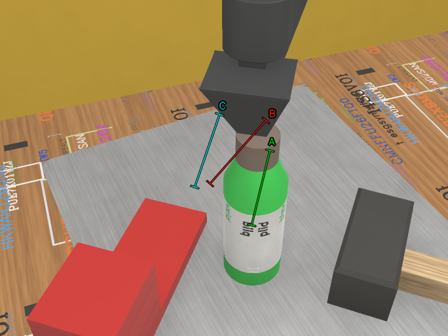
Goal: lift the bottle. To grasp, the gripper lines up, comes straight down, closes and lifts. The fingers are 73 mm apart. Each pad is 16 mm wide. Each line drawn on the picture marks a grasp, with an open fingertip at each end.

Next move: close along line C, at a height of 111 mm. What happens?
The fingers miss it, and close on air.
